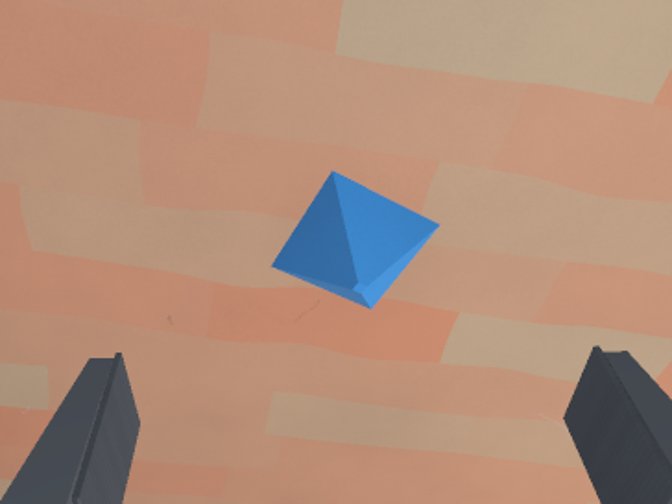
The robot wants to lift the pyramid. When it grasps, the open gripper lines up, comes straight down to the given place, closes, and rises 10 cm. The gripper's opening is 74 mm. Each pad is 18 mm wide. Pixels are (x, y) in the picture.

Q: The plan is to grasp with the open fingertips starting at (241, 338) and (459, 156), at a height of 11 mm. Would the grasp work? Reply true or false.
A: false
